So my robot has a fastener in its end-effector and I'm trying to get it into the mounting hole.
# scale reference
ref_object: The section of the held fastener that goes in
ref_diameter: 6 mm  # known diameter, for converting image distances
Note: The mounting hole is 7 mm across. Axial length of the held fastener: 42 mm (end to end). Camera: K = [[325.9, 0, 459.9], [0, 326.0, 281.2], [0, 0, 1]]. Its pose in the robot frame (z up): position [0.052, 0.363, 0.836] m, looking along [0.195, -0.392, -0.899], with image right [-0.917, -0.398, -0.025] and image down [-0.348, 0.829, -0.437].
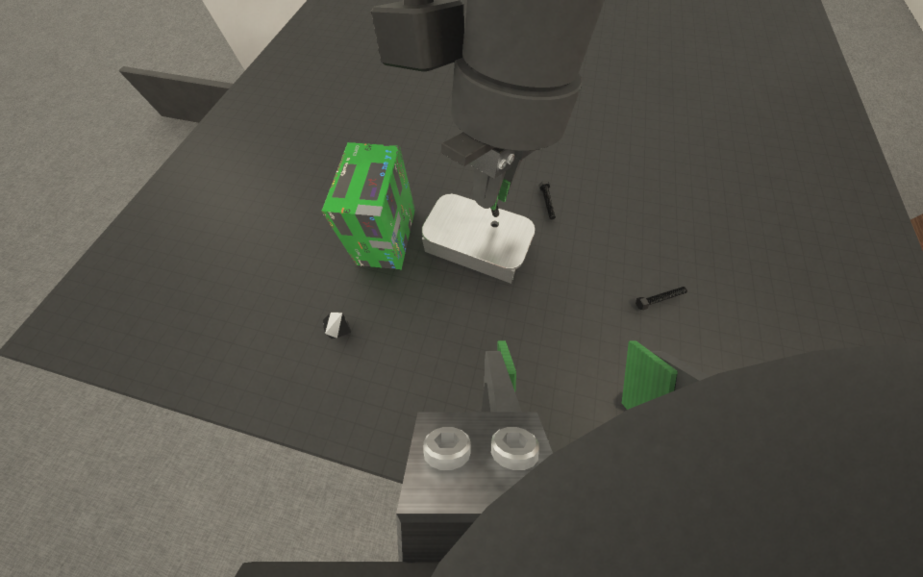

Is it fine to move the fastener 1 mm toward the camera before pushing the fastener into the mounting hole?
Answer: Not yet. Tilt the fastener's top 8.1° right and 16.6° away from the camera, pivoting on its tip. Then make that move, and push it straight in.
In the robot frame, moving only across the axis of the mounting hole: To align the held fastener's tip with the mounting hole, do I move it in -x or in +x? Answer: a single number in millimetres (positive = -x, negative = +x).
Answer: 0
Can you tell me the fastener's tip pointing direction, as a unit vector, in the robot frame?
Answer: [-0.06, -0.31, -0.95]
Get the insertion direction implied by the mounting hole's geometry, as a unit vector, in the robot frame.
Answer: [0.00, 0.00, -1.00]
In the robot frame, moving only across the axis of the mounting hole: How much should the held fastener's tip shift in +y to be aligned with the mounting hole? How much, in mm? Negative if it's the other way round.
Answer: 1
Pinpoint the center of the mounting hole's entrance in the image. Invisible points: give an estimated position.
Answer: (494, 223)
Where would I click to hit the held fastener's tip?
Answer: (495, 214)
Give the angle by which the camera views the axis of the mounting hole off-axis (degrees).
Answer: 36.2°
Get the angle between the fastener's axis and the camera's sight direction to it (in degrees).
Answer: 22.6°
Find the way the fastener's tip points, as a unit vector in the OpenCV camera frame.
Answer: [0.20, 0.18, 0.96]
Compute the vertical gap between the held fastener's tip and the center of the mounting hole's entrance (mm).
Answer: 12 mm
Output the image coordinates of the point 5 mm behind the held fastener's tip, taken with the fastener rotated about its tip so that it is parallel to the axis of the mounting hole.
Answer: (496, 210)
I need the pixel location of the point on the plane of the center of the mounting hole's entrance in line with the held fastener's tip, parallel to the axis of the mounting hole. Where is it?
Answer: (494, 222)
